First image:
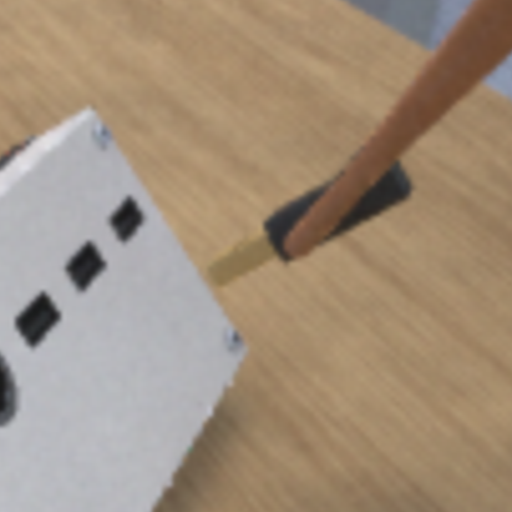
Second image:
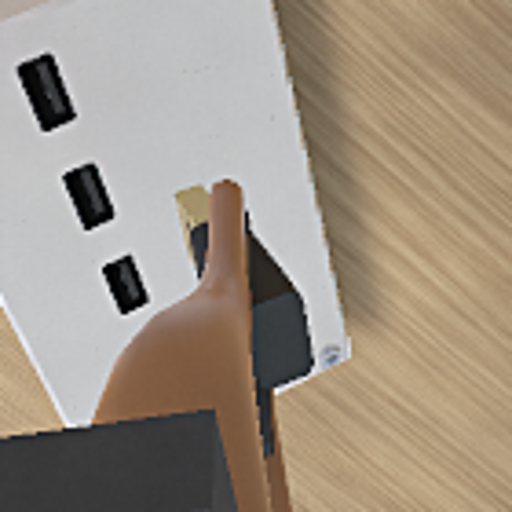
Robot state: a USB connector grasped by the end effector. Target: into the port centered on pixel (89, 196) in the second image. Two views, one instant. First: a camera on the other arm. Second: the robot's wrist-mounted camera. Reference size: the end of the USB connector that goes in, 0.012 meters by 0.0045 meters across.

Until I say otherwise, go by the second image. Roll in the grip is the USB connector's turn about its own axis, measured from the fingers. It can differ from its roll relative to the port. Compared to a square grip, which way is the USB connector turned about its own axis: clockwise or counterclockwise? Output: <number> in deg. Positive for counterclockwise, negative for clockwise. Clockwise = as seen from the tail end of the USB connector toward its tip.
0.0
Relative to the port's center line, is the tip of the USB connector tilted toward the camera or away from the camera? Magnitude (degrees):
Away, 10.9°
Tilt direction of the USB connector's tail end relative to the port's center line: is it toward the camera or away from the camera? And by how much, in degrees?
Toward, 10.9°
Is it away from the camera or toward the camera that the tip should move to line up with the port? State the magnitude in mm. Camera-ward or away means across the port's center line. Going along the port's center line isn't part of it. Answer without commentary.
Away, 2 mm
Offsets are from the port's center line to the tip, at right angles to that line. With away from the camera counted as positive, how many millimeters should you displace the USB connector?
2 mm
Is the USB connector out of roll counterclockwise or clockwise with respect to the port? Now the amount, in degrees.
Clockwise, 6.8°
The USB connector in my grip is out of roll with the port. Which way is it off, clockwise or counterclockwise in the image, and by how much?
Clockwise, by 6.8°.
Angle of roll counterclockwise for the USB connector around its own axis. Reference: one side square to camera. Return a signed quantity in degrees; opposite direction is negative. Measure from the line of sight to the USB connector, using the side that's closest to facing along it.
-19.5
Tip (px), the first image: (217, 270)
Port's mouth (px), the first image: (85, 266)
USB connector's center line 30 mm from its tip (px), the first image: (373, 186)
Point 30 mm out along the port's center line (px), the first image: (223, 194)
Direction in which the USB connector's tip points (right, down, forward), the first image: [-0.79, 0.43, 0.44]
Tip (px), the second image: (194, 220)
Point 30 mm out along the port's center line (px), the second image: (149, 313)
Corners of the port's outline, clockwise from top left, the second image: (63, 175), (92, 163), (114, 216), (86, 229)
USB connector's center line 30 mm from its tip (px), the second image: (267, 322)
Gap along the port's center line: 20 mm
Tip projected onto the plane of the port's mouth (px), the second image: (151, 150)
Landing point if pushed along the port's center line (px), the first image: (128, 313)
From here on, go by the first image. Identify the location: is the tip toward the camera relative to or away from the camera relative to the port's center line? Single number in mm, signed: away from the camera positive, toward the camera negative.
6
